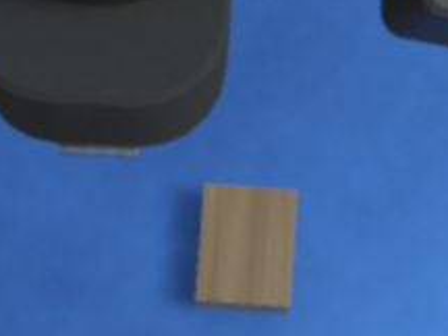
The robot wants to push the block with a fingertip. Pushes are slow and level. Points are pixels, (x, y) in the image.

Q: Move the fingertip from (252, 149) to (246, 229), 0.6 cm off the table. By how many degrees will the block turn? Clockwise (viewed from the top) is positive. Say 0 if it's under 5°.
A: 0
